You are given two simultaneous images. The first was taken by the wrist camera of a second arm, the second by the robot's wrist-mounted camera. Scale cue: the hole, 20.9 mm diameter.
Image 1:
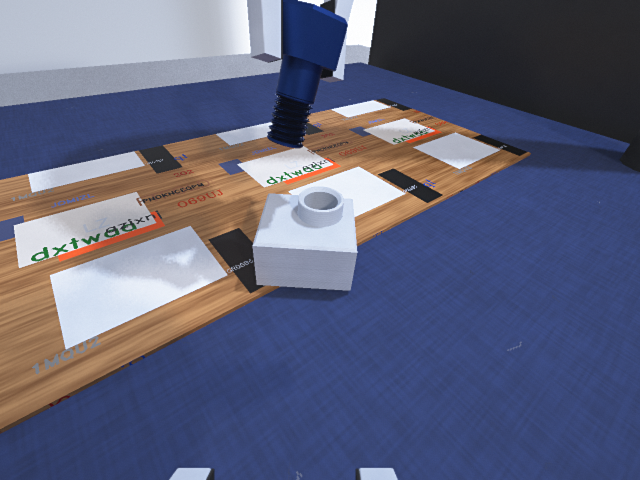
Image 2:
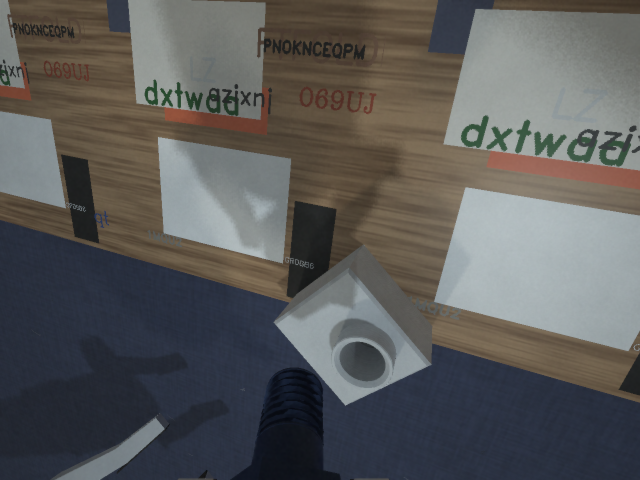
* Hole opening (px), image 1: [321, 198]
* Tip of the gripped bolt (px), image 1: [284, 142]
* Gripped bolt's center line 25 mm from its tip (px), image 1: [296, 91]
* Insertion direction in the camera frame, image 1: [-0.05, 0.76, 0.65]
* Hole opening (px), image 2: [361, 364]
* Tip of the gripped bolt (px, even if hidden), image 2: [294, 388]
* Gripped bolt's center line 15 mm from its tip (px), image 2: [291, 425]
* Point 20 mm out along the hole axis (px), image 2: [350, 398]
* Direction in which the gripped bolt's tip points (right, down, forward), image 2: [0.00, -0.32, 0.95]
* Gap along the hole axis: 35 mm
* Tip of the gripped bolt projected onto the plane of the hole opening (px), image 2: [325, 332]
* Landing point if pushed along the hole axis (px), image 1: [285, 199]
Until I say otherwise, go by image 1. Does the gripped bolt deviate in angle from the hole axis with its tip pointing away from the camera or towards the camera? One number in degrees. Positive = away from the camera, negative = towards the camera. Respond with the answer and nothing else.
-13
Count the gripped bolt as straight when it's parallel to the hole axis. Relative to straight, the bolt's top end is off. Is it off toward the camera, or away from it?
away
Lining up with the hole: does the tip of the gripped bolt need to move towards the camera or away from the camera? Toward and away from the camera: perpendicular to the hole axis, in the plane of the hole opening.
Away
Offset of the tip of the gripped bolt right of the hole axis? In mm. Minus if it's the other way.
-21
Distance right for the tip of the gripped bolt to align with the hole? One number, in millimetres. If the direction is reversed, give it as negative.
21
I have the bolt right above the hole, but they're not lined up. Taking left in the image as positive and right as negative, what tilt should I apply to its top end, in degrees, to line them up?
13°
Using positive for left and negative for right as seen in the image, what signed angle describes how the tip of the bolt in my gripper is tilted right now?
13°
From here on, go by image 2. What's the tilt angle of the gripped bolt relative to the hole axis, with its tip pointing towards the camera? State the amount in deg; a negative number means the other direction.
-6
